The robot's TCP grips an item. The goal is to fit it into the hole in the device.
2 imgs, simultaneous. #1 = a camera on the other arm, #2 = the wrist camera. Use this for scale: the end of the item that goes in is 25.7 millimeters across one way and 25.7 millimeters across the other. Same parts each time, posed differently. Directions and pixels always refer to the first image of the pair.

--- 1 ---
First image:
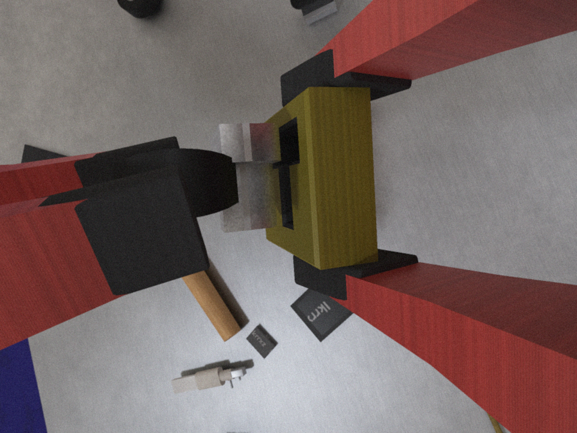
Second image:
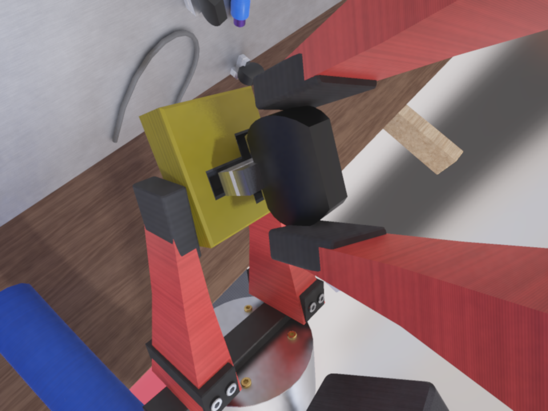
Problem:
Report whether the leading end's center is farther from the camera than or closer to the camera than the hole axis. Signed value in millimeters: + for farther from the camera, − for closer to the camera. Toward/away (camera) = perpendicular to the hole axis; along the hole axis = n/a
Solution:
0
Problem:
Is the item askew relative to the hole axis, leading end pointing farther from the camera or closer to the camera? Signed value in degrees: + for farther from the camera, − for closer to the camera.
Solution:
0.1
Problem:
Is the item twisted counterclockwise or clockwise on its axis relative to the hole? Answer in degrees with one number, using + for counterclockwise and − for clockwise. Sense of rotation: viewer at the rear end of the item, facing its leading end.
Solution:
0.0
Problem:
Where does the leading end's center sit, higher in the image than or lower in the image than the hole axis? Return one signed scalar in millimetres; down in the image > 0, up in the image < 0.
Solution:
0
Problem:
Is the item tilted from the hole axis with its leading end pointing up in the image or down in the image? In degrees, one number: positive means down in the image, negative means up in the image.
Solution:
-0.2
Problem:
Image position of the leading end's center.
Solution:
[269, 179]
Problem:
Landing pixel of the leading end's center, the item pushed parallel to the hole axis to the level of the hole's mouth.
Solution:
[284, 178]
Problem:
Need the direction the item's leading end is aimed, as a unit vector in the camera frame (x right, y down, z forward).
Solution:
[0.95, -0.10, 0.29]
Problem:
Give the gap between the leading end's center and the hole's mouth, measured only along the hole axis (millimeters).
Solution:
4 mm

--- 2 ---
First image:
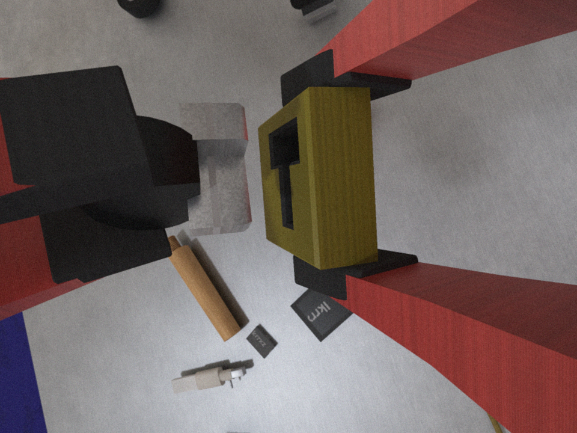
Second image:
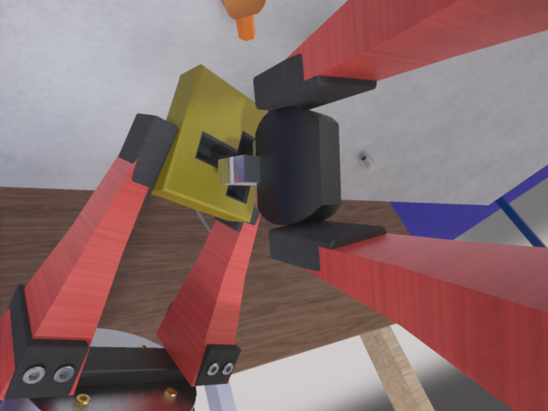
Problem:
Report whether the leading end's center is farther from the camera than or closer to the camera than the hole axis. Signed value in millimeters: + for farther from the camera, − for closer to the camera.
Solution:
-7
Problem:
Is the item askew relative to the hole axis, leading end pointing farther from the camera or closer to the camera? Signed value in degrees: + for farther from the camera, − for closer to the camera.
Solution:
-2.0
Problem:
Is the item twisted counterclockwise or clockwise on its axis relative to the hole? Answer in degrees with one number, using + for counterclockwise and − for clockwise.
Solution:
18.8
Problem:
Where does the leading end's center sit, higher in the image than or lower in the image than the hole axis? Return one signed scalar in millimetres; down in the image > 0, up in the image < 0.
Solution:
-1
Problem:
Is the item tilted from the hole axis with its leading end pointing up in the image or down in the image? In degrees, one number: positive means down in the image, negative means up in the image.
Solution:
0.7
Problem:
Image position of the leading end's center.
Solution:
[244, 177]
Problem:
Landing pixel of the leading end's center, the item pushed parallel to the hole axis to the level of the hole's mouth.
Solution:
[291, 174]
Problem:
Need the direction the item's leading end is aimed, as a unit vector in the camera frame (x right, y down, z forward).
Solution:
[0.96, -0.08, 0.25]
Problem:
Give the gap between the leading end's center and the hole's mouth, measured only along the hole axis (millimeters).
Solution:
12 mm

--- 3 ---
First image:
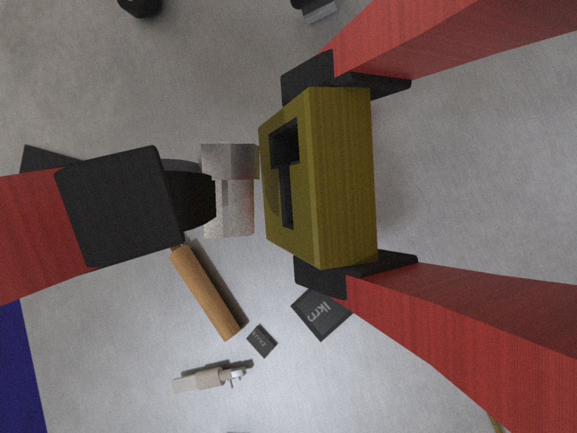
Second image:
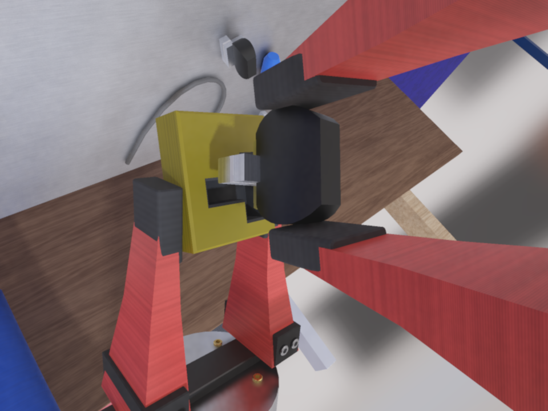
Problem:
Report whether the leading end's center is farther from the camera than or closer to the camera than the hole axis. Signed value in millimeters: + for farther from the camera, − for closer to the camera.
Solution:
6
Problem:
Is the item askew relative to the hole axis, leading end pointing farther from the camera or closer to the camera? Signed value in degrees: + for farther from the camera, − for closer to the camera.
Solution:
-1.4
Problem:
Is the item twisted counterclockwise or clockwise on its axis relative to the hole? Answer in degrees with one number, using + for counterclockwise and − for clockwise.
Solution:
-8.7
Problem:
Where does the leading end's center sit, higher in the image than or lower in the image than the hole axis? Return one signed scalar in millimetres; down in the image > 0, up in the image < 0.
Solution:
2
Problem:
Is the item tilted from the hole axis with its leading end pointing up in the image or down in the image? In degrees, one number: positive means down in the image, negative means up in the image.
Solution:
2.3
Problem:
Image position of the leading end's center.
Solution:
[251, 188]
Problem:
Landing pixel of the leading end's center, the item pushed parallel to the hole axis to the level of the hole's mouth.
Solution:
[279, 186]
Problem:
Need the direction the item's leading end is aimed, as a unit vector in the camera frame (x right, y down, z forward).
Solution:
[0.96, -0.05, 0.27]
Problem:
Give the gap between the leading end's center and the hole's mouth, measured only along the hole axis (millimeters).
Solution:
8 mm

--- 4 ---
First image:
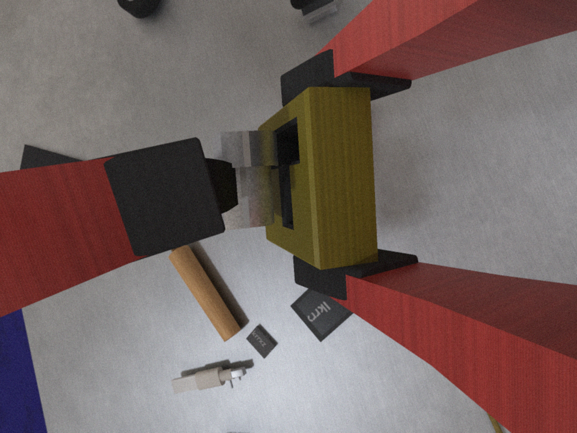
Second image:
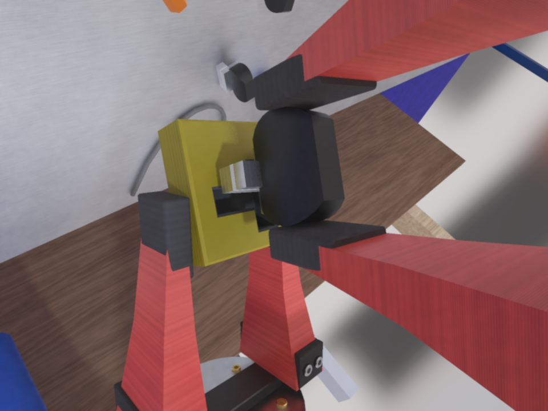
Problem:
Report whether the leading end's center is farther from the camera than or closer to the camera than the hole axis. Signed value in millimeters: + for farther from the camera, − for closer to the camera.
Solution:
6
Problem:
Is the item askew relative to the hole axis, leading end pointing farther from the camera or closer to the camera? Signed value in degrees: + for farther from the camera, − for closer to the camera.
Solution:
-1.2
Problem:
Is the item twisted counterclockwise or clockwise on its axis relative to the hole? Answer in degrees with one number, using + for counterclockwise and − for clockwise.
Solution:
-4.4
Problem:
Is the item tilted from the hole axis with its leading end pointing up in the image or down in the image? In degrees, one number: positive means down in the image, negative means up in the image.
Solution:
-0.4
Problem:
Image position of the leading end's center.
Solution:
[268, 179]
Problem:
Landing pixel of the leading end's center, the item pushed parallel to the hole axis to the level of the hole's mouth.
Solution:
[278, 178]
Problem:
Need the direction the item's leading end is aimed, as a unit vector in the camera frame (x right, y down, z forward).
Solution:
[0.96, -0.10, 0.27]
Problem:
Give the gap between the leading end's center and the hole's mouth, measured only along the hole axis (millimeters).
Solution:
3 mm

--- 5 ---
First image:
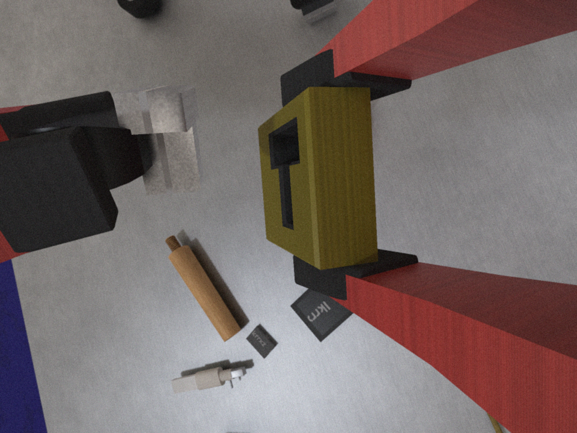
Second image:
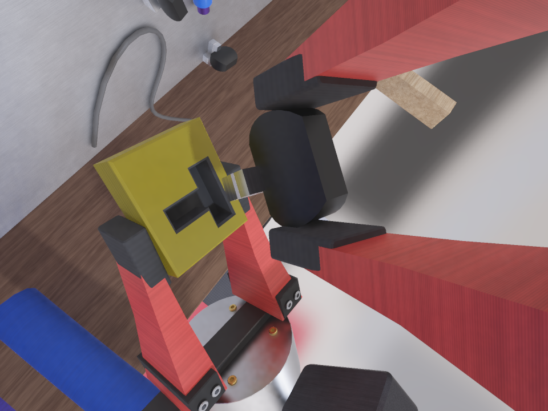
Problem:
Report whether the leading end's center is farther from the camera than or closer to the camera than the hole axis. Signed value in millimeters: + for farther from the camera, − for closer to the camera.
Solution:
2
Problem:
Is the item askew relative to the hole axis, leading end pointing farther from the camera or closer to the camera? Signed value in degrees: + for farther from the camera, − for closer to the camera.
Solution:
-11.3
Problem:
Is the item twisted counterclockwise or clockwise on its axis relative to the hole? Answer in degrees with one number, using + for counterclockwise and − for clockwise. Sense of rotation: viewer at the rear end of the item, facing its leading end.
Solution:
-17.8
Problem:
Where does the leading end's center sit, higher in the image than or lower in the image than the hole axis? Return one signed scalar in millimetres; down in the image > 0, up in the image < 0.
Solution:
-11
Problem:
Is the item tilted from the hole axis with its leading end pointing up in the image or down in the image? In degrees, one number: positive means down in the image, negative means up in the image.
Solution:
-1.0
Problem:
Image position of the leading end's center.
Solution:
[196, 139]
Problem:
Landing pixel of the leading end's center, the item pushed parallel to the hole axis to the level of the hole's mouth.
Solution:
[279, 136]
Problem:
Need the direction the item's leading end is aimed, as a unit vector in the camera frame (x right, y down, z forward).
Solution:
[0.99, -0.08, 0.09]
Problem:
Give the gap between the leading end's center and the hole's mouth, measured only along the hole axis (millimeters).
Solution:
23 mm
